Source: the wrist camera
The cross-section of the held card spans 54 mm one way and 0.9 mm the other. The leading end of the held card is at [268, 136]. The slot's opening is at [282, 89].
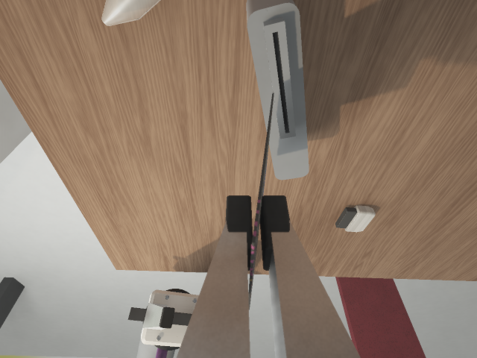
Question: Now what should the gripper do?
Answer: Tilt the held card's back end 8° right, pivoting on its tip. Turn it 13° counterclockwise, as seen from its back end. Move the held card 11.1 mm right and 23.6 mm to the near side. Then slide it straight in.
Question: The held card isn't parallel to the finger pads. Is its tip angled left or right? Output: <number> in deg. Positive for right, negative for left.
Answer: +9
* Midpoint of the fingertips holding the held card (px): [255, 207]
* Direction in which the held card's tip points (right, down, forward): [0.16, -0.71, 0.69]
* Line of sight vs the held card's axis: 36°
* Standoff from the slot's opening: 5.7 mm
